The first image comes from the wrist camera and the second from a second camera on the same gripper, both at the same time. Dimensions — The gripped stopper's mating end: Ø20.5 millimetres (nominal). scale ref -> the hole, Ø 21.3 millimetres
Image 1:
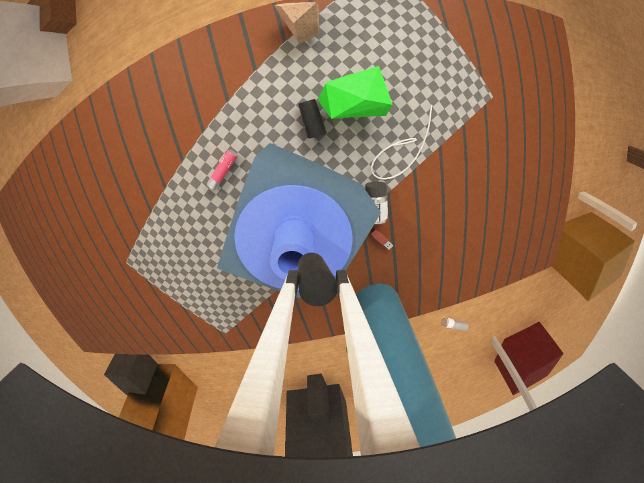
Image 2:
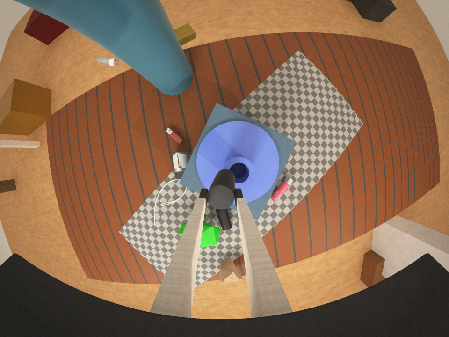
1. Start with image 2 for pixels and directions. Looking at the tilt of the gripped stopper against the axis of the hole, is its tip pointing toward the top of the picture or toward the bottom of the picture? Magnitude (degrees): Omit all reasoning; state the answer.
Up, 15°
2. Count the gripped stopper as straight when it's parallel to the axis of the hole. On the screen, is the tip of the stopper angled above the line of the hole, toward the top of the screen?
Yes
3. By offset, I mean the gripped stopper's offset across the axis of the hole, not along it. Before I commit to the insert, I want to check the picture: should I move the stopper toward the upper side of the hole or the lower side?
Move it toward the upper side in the picture.
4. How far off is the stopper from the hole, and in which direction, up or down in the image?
4.2 mm down
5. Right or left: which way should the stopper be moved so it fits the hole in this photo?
right
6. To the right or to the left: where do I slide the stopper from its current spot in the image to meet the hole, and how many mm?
To the right, 13.9 mm
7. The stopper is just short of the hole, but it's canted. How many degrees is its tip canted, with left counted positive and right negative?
-5°
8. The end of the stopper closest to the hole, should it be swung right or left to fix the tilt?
It should be swung left.
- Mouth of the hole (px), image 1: [292, 263]
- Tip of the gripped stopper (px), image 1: [311, 265]
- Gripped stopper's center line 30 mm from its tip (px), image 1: [316, 282]
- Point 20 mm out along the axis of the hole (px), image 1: [291, 279]
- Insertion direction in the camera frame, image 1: [-0.04, -0.47, 0.88]
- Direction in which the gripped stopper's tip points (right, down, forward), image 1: [-0.12, -0.22, 0.97]
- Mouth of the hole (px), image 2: [239, 173]
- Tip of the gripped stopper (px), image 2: [225, 178]
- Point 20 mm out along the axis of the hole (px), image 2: [240, 175]
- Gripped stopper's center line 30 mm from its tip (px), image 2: [221, 192]
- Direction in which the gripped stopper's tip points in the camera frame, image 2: [0.12, -0.32, 0.94]
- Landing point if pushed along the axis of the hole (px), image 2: [225, 177]
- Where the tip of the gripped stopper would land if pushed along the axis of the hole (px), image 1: [311, 257]
